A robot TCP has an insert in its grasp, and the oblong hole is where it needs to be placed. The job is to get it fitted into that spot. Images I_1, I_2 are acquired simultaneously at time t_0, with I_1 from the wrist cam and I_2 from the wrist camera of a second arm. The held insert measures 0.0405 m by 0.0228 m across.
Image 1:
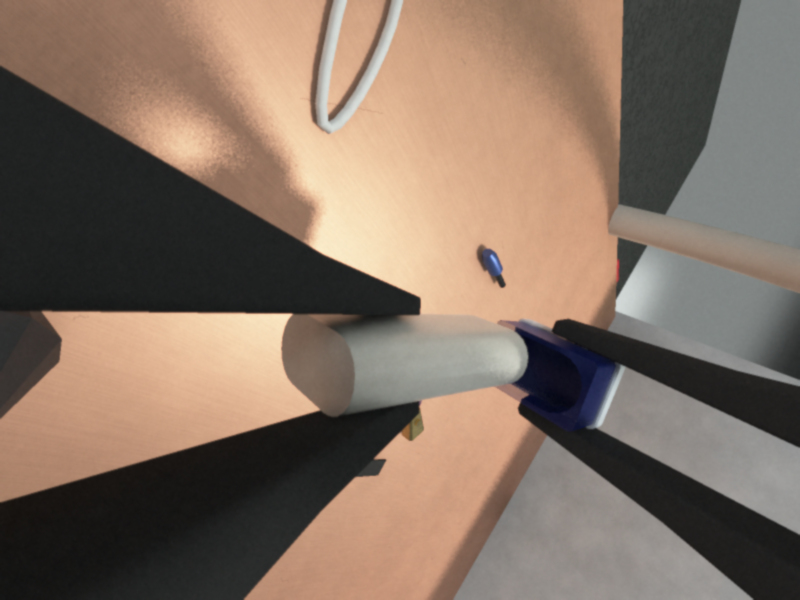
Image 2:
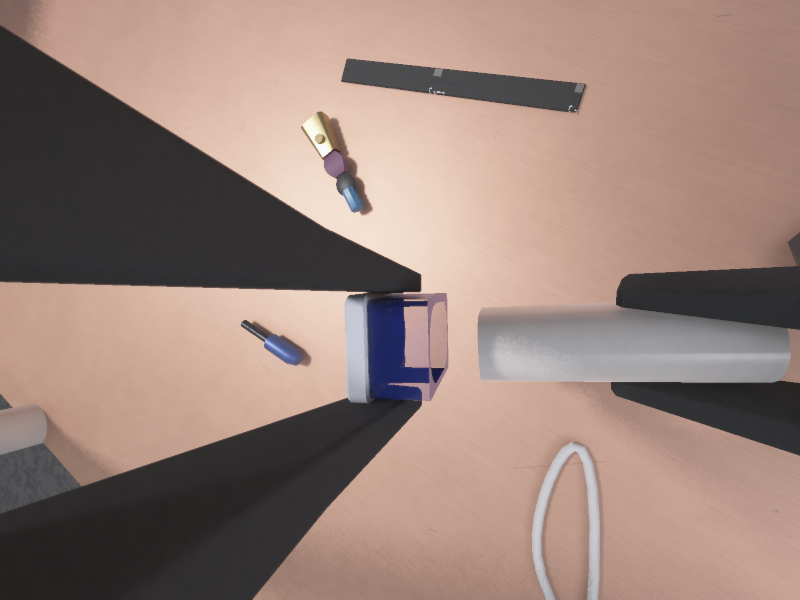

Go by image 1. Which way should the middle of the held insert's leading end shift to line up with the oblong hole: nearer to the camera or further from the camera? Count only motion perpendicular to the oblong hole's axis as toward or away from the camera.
nearer
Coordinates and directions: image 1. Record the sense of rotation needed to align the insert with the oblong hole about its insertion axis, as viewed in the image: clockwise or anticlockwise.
clockwise
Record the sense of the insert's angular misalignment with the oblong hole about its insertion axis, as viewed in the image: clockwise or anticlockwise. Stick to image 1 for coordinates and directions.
anticlockwise
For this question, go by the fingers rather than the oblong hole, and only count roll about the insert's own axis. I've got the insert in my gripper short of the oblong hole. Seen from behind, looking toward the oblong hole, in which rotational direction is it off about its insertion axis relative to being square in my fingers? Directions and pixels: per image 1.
Clockwise
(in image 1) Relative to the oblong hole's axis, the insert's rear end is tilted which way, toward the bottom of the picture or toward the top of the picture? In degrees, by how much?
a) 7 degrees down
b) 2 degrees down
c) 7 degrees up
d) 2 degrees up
b
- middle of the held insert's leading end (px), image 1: [484, 347]
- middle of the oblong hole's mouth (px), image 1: [531, 371]
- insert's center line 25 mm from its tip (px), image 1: [445, 350]
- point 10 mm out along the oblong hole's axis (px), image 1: [518, 372]
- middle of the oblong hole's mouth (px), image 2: [439, 338]
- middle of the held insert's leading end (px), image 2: [481, 341]
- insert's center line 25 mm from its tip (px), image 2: [554, 340]
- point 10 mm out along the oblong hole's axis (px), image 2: [470, 339]
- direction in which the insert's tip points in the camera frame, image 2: [-0.97, 0.05, 0.26]
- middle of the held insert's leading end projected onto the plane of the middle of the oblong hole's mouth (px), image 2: [445, 341]
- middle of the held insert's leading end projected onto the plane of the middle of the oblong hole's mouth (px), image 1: [502, 347]
